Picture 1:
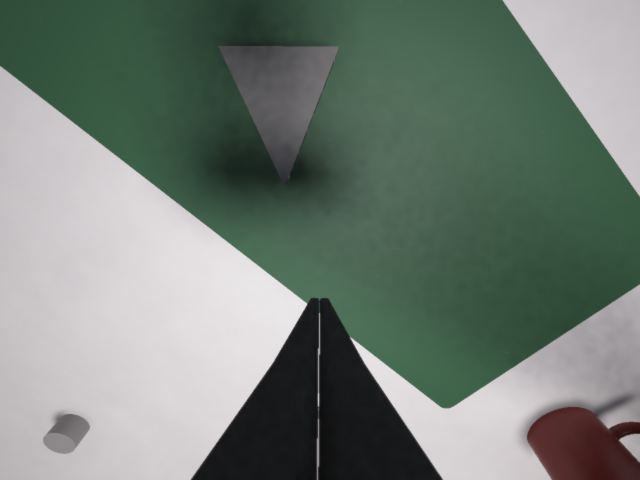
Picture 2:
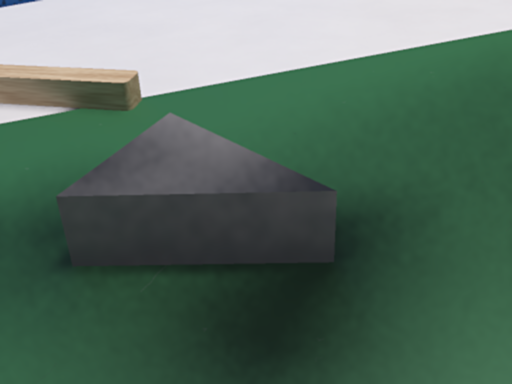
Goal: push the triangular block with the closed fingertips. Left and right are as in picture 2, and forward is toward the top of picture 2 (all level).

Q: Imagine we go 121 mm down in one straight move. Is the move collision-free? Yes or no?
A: No
